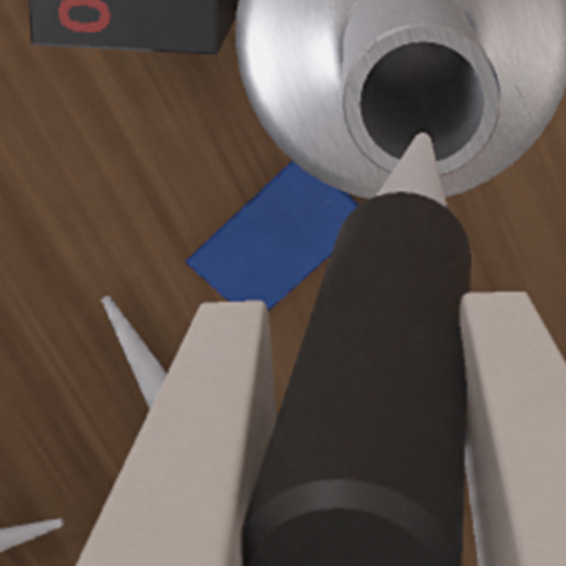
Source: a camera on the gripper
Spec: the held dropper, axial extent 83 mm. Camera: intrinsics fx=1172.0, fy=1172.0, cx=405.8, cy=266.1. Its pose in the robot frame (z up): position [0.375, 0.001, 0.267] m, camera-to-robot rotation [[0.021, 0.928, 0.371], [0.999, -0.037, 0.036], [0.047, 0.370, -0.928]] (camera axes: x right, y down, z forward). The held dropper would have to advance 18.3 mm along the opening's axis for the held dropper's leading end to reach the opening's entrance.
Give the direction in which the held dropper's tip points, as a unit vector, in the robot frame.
[-0.01, 0.11, -0.99]

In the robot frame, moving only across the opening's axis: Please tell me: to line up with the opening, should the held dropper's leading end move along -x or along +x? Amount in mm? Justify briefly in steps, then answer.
Move right ≈ 1.0 mm, along [0.02, 1.00, 0.00]
Move down in the image ≈ 0.1 mm, along [1.00, -0.02, 0.00]
x: 1.0 × 0.02 + 0.1 × 1.0 = 0.1 mm
Answer: 0.1 mm +x

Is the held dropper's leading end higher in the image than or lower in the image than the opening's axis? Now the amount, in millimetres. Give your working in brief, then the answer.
Tip at [422, 141], opening at [422, 103]
Gap along the axis ≈ 18.3 mm
Pushed straight in, it lands at [414, 103]
Its miss has a component of 0.4 px up in the image
Scale that way ≈ 7.45 px/mm
Offset = 0.4 / 7.45 = 0.1 mm
Answer: 0.1 mm higher

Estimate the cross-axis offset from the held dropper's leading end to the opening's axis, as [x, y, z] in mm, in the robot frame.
[0.1, 1.0, 0.0]

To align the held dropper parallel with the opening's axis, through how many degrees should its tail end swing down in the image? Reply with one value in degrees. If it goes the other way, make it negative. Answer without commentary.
0

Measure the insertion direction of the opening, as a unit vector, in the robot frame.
[0.00, 0.00, -1.00]

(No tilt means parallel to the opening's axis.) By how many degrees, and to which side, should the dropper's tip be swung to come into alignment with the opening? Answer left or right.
6 degrees, left

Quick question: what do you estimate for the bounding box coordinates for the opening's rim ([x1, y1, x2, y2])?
[359, 41, 484, 163]

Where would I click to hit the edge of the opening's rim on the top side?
[422, 41]

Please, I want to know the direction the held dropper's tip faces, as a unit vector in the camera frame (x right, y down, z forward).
[0.06, -0.38, 0.92]

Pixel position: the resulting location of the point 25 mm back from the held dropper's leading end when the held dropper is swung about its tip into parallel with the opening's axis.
[438, 210]
